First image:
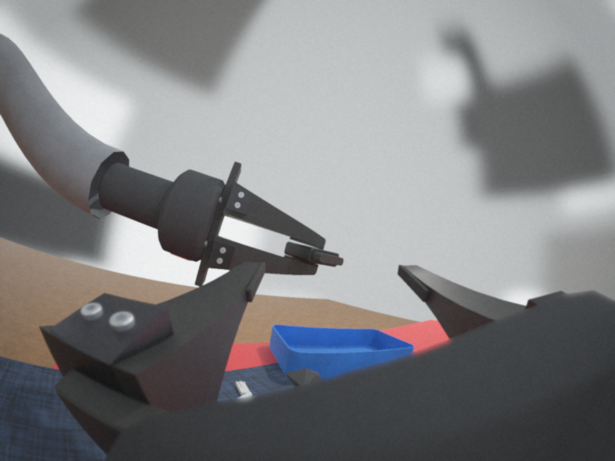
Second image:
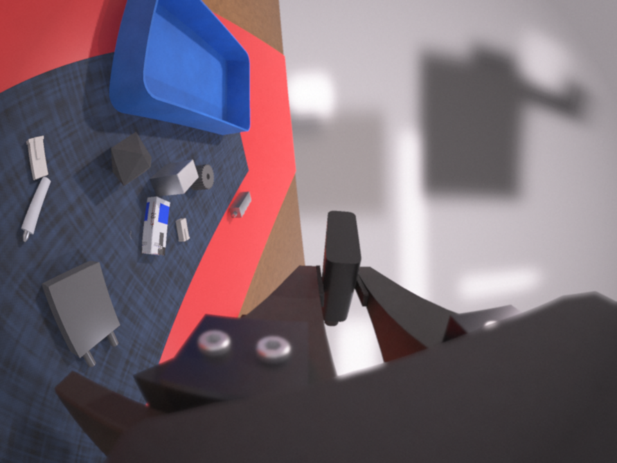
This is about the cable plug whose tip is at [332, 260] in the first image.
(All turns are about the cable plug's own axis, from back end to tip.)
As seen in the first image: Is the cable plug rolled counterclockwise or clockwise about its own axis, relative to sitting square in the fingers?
counterclockwise
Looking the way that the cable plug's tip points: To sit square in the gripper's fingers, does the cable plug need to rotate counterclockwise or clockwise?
counterclockwise
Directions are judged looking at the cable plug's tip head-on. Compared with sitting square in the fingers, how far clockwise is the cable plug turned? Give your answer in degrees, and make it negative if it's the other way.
-4
